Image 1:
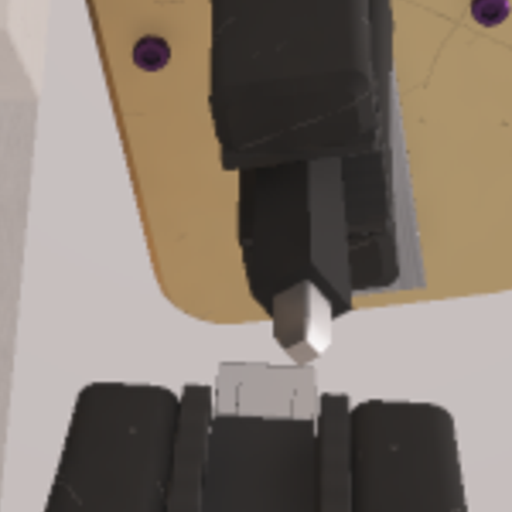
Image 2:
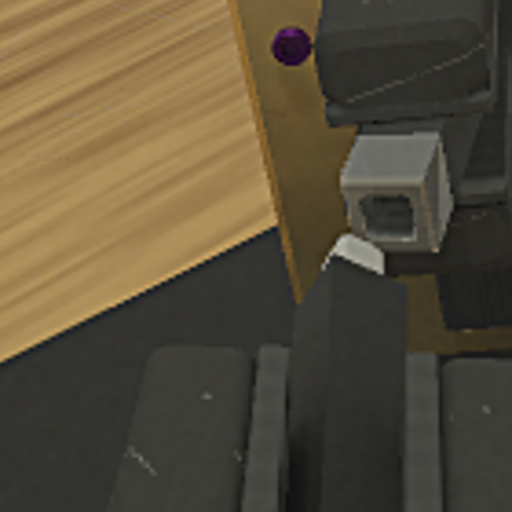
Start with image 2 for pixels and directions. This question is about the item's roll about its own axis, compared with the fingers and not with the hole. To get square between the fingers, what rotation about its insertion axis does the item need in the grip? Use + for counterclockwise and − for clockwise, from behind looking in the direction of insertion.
26°
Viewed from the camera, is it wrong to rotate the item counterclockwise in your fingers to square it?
No
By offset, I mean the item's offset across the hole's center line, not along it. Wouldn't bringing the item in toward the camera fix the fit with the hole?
No
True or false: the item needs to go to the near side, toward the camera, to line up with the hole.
False
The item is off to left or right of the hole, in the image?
Left
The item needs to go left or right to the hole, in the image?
Right
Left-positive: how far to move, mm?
-1.6 mm
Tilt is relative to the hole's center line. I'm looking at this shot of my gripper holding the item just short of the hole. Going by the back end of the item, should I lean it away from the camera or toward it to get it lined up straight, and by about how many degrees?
Away from the camera, 4°
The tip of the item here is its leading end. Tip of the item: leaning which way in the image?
Left
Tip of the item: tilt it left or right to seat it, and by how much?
Right by 12°
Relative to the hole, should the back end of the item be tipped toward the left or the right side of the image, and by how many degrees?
Toward the left side, 12 degrees
